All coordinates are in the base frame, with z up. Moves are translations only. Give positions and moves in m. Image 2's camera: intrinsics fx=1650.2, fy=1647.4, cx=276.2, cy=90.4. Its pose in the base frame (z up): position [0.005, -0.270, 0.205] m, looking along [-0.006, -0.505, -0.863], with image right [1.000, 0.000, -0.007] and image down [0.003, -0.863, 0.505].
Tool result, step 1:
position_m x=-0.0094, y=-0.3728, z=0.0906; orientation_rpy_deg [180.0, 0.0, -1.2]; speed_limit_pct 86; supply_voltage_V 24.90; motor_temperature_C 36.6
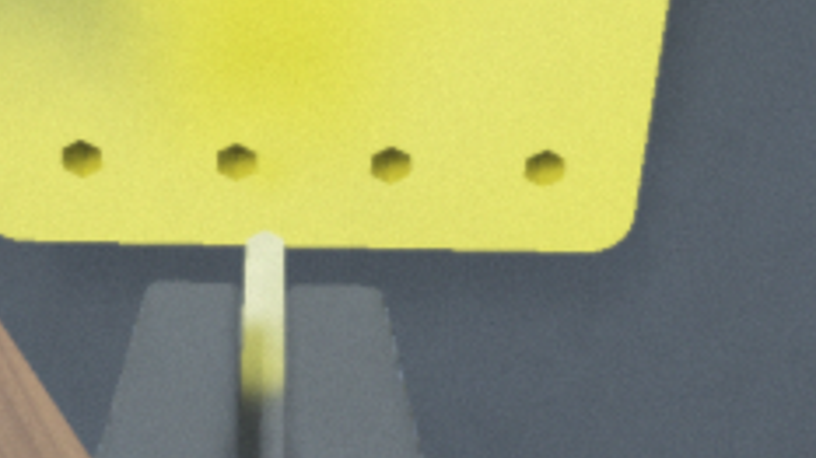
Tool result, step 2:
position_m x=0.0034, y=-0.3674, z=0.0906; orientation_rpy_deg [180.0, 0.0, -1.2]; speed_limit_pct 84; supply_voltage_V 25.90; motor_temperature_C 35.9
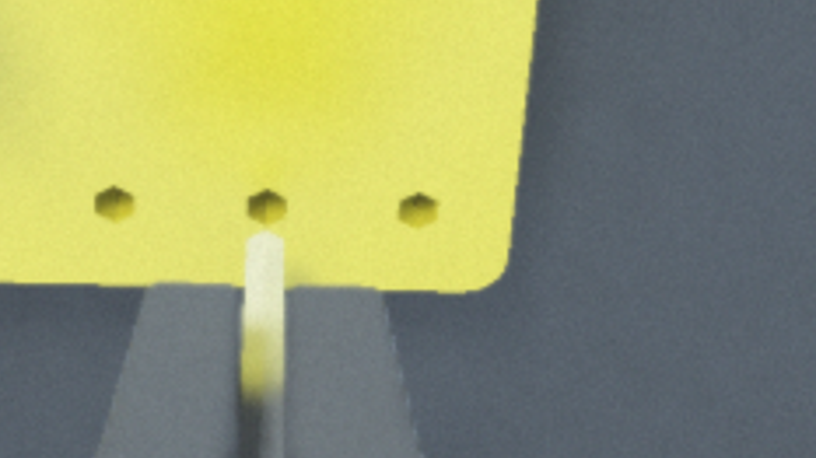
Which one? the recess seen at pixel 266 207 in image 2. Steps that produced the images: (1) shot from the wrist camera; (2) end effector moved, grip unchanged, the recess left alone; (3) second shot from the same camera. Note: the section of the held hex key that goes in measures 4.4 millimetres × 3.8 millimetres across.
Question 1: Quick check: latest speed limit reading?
84%
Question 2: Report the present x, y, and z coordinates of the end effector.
x=0.0034, y=-0.3674, z=0.0906
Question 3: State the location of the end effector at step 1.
x=-0.0094, y=-0.3728, z=0.0906
